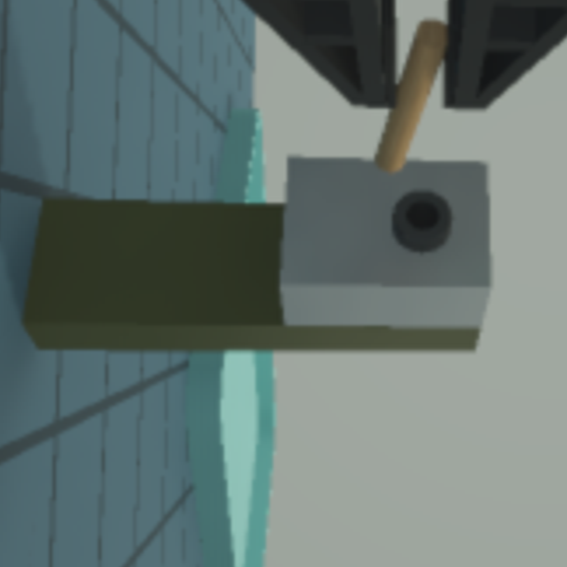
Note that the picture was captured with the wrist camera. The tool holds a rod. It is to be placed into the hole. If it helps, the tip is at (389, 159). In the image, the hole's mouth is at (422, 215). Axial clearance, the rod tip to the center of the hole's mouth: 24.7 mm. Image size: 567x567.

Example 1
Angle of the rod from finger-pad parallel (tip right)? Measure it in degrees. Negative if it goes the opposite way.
-10
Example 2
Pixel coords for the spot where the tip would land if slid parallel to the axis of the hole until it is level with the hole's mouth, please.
(385, 228)
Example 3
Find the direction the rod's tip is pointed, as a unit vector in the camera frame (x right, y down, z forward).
[-0.28, 0.44, 0.85]
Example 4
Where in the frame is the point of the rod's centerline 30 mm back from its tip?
(424, 58)
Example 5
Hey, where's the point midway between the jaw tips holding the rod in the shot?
(420, 84)
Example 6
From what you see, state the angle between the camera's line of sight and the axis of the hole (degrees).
27°
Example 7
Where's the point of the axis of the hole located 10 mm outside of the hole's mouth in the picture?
(425, 188)
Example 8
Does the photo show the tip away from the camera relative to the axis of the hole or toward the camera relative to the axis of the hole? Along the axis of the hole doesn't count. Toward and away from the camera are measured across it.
toward
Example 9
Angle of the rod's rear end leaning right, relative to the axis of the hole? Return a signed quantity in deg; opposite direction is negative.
8
